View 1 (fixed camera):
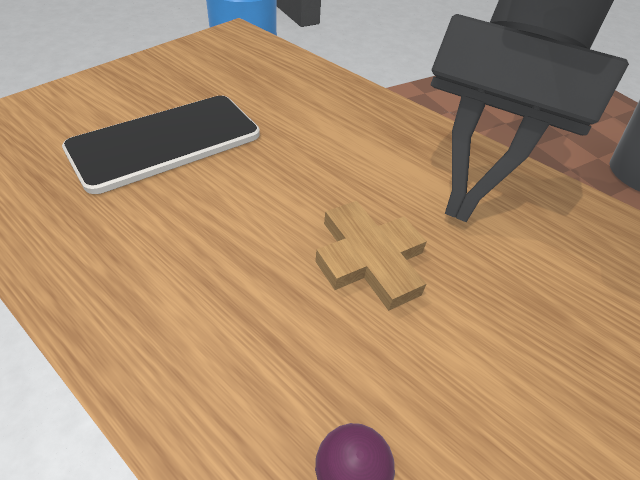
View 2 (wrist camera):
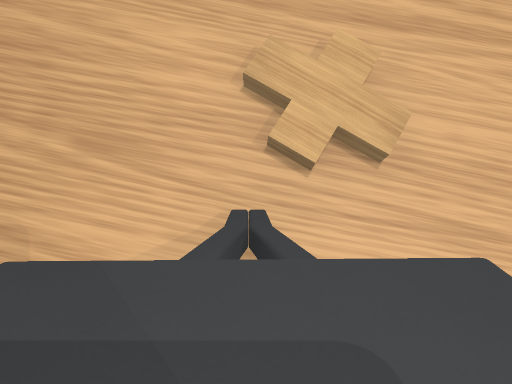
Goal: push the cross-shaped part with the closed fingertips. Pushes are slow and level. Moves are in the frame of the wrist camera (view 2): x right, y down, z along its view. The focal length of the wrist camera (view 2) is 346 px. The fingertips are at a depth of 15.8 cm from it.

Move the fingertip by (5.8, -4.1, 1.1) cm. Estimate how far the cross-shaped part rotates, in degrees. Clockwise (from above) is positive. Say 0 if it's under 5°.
-33
